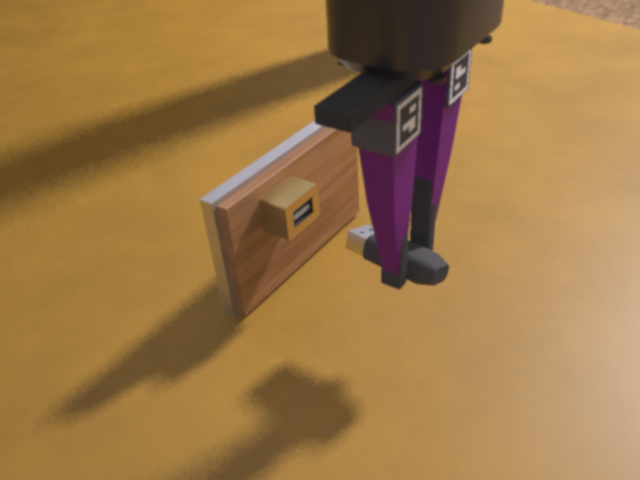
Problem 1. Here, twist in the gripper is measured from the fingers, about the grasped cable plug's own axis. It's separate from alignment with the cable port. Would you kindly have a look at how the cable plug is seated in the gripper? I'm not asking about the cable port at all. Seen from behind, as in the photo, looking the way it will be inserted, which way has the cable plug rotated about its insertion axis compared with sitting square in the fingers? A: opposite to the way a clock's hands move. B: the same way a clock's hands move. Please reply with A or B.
B

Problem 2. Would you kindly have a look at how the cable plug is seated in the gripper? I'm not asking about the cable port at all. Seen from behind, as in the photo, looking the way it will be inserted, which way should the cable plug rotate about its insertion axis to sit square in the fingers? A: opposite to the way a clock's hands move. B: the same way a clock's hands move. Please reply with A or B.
A

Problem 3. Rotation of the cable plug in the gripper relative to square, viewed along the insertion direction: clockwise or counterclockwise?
Clockwise

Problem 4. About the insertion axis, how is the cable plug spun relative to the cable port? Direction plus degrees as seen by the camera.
CW 18.3°

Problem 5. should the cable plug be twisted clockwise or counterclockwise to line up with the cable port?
counterclockwise

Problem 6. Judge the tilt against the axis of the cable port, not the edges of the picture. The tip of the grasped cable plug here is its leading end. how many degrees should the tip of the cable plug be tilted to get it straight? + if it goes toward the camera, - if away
+4.4°

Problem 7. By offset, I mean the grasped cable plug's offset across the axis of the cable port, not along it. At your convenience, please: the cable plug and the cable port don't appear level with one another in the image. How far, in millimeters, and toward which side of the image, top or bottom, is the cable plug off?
Toward the bottom, 1.9 mm

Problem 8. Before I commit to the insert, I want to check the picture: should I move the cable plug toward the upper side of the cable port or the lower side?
Move it toward the upper side in the picture.

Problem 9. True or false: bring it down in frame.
False

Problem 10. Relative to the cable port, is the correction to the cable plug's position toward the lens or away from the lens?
Toward the lens

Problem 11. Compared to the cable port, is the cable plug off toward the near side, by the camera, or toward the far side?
Toward the far side, 1.6 mm.

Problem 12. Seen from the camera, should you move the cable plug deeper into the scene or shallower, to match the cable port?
Shallower

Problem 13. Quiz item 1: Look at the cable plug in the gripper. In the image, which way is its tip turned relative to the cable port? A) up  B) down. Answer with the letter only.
A
